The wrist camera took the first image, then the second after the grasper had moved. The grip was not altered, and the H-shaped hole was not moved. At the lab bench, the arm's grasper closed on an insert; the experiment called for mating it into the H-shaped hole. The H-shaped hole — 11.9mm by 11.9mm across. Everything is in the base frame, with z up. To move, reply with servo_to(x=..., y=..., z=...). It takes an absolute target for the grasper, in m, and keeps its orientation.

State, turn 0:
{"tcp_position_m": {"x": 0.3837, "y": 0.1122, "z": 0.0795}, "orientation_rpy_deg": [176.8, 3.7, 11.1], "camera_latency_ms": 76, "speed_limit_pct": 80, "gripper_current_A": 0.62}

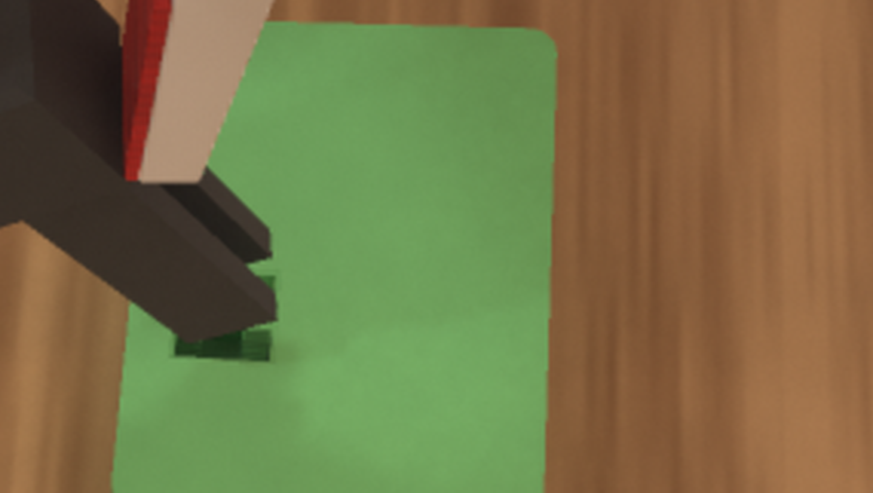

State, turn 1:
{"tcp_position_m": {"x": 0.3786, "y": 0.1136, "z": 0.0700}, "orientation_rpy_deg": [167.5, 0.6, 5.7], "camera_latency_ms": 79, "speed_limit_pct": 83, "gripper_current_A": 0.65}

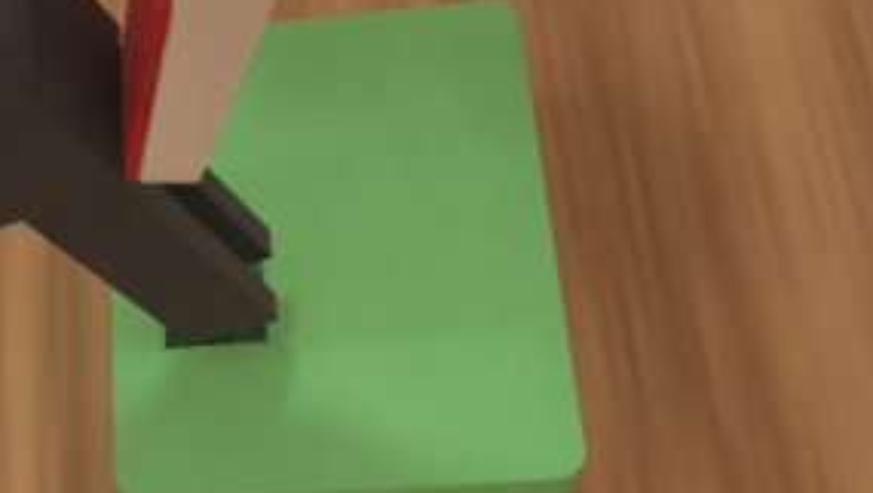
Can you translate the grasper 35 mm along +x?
servo_to(x=0.4136, y=0.1136, z=0.0700)
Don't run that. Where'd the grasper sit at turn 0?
{"x": 0.3837, "y": 0.1122, "z": 0.0795}
